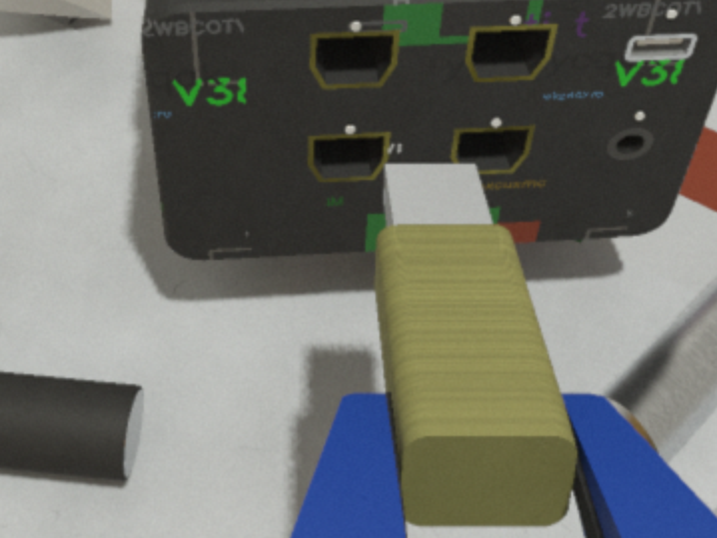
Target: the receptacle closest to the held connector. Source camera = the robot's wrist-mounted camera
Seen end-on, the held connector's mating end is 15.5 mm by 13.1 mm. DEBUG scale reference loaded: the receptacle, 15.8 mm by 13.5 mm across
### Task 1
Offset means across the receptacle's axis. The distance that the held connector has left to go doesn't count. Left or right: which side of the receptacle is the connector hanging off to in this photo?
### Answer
right

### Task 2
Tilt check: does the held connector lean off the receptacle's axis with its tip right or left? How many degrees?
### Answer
1° right

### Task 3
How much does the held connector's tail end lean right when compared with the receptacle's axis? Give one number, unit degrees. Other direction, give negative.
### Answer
-1

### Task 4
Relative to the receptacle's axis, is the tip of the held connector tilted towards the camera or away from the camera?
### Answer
away
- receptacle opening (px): (353,60)
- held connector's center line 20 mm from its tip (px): (447,287)

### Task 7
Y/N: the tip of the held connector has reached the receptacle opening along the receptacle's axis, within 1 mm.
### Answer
no
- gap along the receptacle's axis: 0.0324 m
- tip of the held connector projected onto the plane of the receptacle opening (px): (397,58)
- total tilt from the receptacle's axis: 13°
